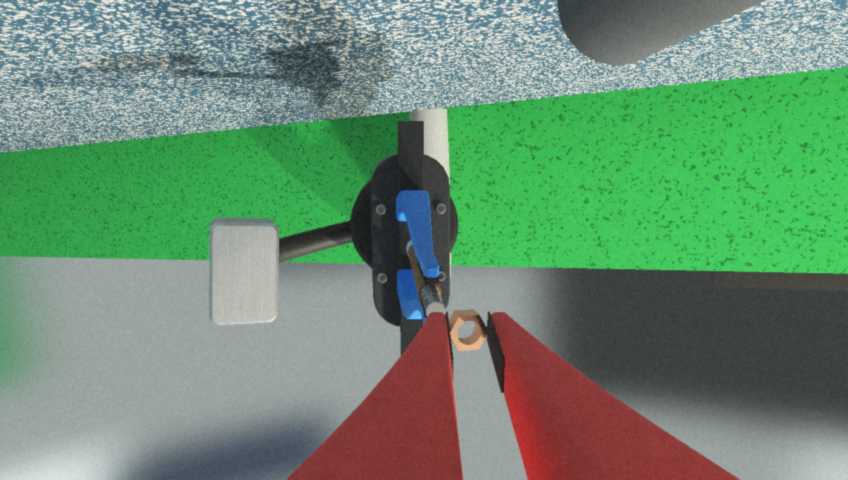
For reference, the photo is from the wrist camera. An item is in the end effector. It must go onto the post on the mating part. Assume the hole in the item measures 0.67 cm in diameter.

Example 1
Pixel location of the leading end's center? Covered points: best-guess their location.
(463, 326)
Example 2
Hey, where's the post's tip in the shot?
(435, 311)
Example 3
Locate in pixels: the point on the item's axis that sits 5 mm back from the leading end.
(469, 332)
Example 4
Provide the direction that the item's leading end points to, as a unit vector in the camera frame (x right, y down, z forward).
[-0.24, -0.18, 0.96]
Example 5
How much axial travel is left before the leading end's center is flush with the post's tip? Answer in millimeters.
11.6 mm
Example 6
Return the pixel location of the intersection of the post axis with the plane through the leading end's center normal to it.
(440, 326)
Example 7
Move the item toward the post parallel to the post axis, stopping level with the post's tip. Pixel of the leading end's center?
(456, 311)
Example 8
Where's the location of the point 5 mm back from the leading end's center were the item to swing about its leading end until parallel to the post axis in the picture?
(466, 333)
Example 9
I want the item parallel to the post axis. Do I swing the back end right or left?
left
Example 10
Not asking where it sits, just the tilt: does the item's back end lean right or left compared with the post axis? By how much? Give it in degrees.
9° right
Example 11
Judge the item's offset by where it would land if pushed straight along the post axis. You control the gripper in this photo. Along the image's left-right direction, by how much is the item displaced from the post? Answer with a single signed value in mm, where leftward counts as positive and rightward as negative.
-5.8 mm
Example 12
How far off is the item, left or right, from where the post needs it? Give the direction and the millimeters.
5.8 mm right
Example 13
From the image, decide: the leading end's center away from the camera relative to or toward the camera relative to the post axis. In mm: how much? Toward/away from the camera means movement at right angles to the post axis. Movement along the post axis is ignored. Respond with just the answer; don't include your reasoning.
2.4 mm away
